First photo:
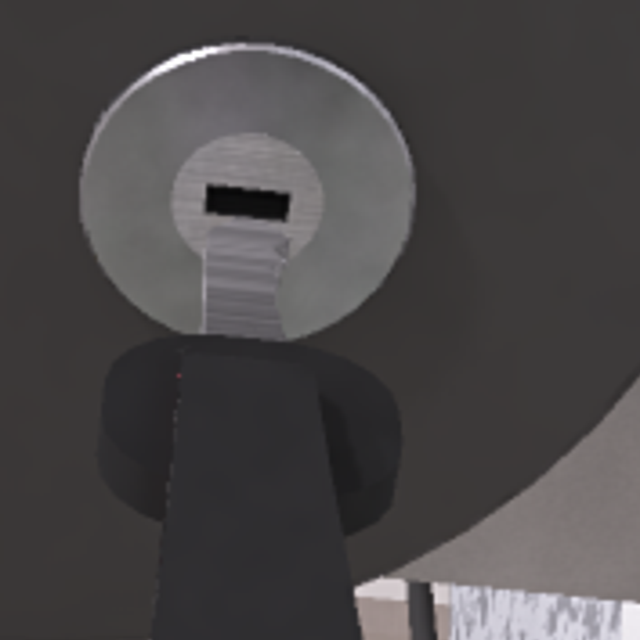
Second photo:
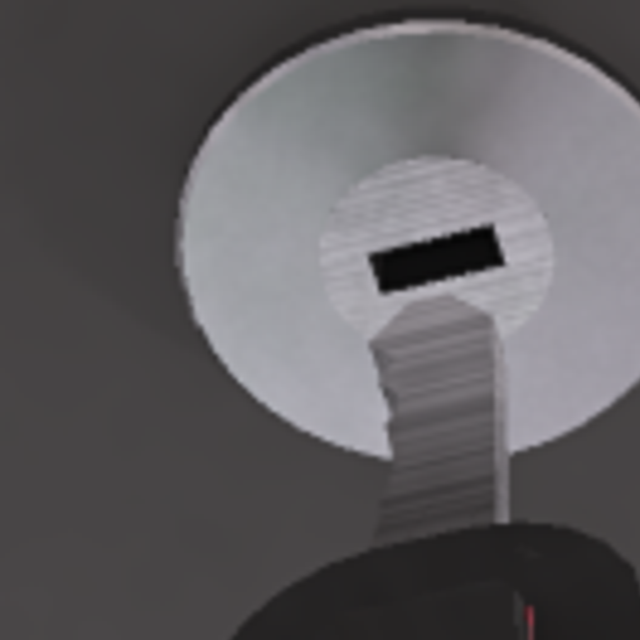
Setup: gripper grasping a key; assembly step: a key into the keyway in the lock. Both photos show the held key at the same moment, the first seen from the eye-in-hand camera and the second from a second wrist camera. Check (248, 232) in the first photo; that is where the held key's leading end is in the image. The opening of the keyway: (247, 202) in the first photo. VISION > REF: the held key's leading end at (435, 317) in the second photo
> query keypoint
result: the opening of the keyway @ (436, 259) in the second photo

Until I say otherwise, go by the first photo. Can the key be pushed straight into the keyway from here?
Yes. It's lined up and straight, so slide it straight in.

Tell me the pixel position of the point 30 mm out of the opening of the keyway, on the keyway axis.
(248, 380)

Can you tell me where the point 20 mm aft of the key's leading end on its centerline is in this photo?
(248, 351)

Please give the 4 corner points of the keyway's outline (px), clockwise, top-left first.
(207, 183), (291, 192), (287, 222), (203, 213)

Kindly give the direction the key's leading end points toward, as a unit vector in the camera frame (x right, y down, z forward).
[0.00, -0.44, 0.90]

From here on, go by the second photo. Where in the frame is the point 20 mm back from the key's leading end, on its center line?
(433, 551)

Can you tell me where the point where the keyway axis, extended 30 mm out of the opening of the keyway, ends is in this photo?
(434, 610)

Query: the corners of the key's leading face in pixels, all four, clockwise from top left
(409, 302), (447, 293), (460, 331), (423, 340)

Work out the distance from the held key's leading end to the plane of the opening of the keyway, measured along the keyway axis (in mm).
6 mm

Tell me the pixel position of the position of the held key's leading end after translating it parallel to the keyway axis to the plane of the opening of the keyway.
(435, 259)

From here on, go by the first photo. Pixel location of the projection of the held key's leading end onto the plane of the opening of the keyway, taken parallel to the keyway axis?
(247, 203)

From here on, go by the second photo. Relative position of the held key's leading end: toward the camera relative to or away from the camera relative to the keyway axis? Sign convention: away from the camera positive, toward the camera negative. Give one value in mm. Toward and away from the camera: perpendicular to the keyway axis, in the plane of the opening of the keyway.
0

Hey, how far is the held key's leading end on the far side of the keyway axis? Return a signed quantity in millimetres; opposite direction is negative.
0
